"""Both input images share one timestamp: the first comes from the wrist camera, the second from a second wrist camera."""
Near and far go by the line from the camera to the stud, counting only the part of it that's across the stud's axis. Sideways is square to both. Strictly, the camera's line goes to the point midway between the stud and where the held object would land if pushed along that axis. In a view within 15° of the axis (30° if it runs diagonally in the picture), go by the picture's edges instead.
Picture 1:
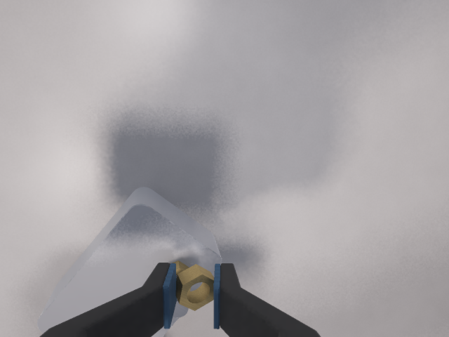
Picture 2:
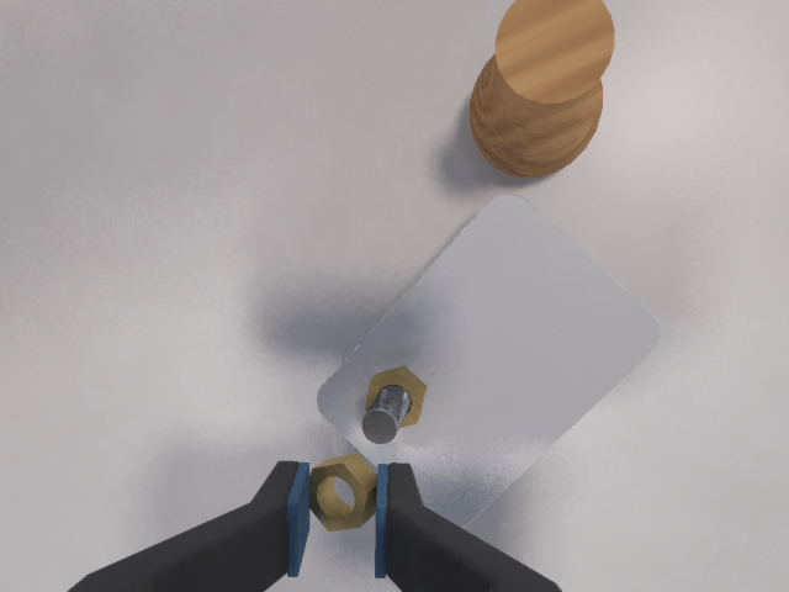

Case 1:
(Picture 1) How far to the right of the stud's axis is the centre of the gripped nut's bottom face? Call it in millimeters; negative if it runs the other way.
6

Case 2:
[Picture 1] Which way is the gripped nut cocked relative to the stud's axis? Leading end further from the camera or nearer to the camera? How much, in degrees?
5.1 deg nearer

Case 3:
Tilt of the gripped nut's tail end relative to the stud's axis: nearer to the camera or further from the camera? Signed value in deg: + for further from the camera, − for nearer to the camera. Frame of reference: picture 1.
5.1

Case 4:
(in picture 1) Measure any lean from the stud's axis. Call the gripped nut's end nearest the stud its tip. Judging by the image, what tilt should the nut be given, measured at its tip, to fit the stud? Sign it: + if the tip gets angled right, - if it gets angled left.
12.7°

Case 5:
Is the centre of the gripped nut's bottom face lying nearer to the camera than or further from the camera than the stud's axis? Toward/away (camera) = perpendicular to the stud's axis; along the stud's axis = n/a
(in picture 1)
Nearer

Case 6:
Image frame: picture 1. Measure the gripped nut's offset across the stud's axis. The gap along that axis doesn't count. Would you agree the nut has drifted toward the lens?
Yes
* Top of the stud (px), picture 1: (178, 309)
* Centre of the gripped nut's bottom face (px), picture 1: (192, 281)
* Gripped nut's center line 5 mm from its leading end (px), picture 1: (196, 289)
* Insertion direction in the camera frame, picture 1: [-0.18, -0.24, 0.95]
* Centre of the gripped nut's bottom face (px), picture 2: (351, 485)
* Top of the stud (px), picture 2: (379, 427)
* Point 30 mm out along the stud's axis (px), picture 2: (339, 495)
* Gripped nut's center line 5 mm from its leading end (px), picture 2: (339, 494)
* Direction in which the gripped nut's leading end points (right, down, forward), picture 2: [0.40, -0.05, 0.92]
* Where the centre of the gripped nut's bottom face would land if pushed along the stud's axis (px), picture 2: (353, 482)
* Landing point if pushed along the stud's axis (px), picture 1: (191, 278)
